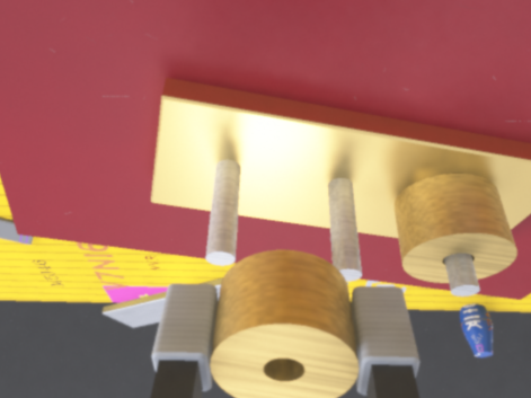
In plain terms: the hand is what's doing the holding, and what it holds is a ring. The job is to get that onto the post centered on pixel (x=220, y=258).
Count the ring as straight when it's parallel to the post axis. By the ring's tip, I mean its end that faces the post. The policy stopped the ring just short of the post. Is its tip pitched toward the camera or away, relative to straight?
Its tip is pitched away from the camera.
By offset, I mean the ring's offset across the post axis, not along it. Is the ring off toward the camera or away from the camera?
toward the camera
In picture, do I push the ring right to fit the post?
No
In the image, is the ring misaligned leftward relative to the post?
No
